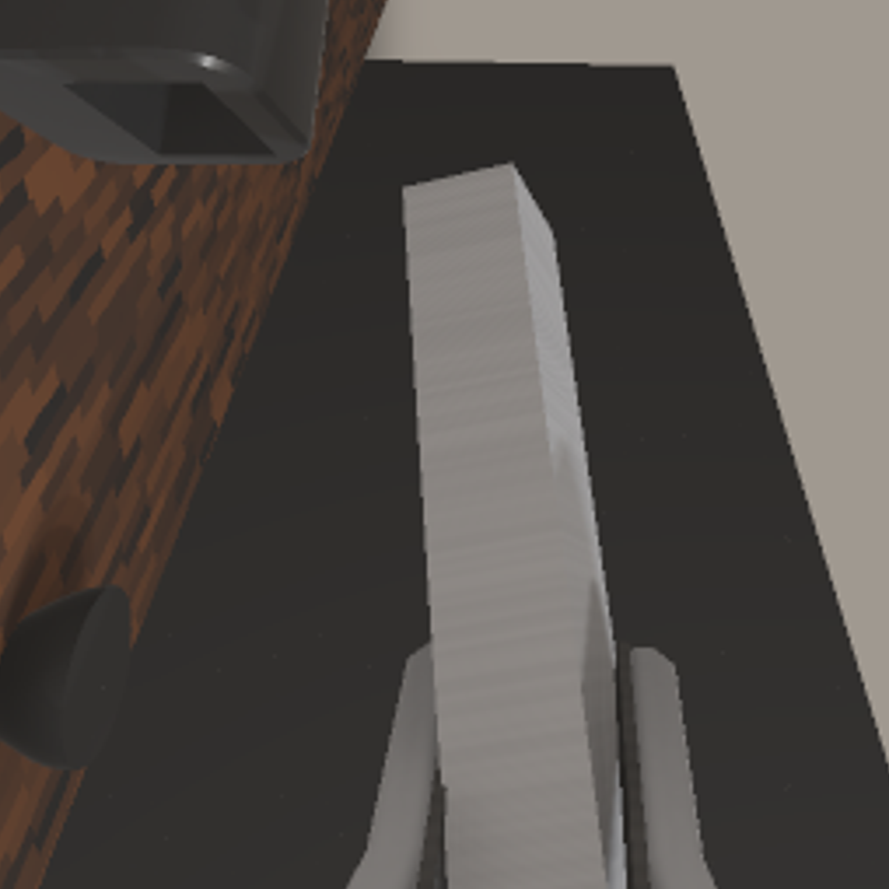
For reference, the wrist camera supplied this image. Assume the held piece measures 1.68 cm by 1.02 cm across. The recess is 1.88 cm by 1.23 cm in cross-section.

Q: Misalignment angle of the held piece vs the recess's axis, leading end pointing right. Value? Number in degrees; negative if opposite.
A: -7
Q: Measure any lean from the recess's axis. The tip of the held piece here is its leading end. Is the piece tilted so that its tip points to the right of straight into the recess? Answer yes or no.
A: no
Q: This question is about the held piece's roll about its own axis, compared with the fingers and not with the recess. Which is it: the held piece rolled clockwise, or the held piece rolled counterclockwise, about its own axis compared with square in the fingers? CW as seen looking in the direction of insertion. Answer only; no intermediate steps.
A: Counterclockwise
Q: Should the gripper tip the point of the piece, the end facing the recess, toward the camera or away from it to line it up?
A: Toward the camera
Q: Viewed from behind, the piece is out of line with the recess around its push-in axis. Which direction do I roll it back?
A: Clockwise
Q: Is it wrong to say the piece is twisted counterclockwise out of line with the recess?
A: No
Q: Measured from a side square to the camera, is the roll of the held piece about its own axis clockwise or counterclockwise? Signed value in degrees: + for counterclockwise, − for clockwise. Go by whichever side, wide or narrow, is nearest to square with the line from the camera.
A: 13
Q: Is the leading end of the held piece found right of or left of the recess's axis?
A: Right
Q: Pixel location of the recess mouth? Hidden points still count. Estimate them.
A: (178, 122)
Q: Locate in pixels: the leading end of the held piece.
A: (482, 210)
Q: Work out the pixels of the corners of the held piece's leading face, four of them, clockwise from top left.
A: (402, 186), (512, 161), (552, 231), (458, 252)
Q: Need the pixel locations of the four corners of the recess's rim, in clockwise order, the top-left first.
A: (60, 83), (202, 82), (276, 154), (159, 155)
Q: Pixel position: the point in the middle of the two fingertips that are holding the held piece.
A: (541, 662)
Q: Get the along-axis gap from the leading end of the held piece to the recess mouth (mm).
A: 6
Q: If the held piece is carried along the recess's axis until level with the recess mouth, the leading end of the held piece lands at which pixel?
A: (485, 149)
